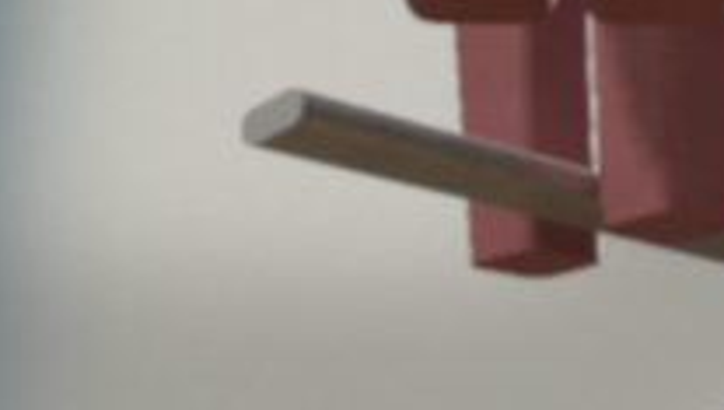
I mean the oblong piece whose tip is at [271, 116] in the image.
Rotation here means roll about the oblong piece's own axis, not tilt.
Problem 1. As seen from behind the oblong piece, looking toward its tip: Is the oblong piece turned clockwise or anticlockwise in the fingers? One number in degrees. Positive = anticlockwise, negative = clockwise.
-7

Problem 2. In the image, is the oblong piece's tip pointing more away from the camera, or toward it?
Toward
